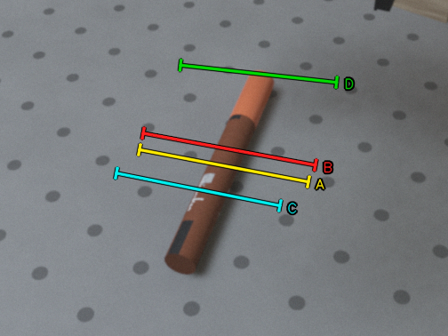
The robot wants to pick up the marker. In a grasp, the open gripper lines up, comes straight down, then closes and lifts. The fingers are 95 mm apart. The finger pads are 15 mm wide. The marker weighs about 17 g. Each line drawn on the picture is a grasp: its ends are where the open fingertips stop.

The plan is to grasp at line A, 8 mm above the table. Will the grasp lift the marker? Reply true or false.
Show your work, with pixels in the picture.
Open fingertips: (139, 149) and (308, 181)
Way in: clear.
The fingers overlap it by 8 mm from their tips.
Width at the pads: 15 mm
Once gripped, the pads press on it about 5° from head-on.
Weight: about 17 g
Center of mass: (225, 161), 3 mm horizontally from the middle of where it's gripped
The pads can hold that.
Answer: true
